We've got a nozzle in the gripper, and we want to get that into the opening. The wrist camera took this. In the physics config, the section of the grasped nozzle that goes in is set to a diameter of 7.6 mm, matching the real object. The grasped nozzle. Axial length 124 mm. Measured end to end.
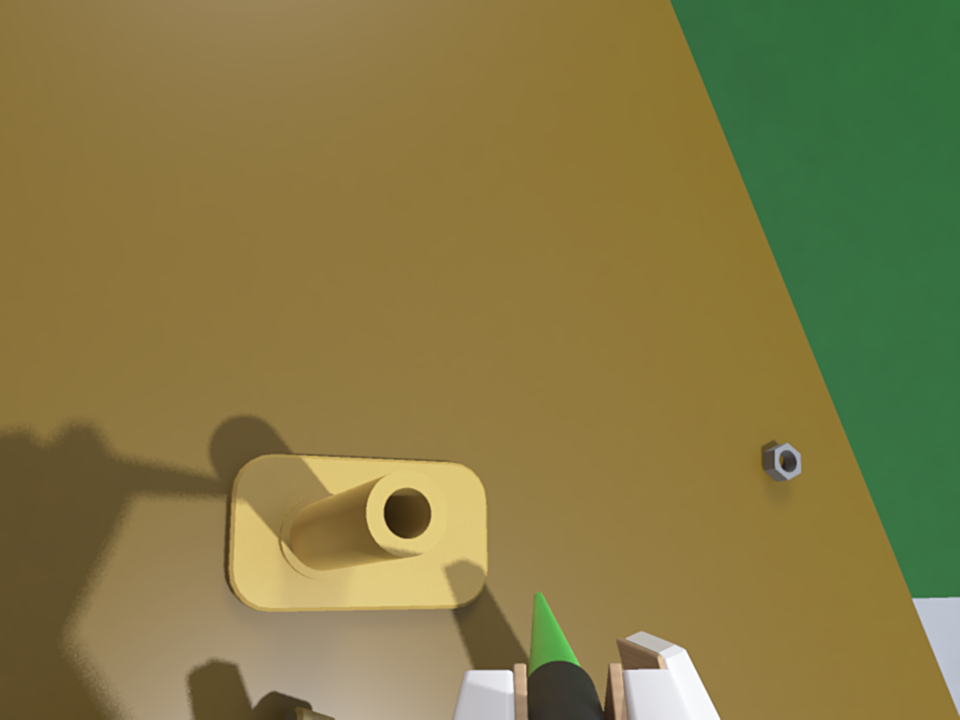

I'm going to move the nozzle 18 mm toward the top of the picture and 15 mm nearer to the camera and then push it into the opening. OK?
No. Tilt the nozzle's rear end 9 deg toward the top of the picture and 27 deg further from the camera, pivoting on its tip. Then make that move, and guide it straight in.
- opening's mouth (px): (407, 513)
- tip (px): (538, 596)
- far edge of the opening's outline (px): (431, 510)
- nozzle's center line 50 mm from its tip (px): (556, 684)
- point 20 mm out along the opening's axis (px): (450, 501)
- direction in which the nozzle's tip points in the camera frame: [0.01, 0.02, 1.00]
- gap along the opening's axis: 18 mm
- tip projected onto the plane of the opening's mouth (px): (492, 598)
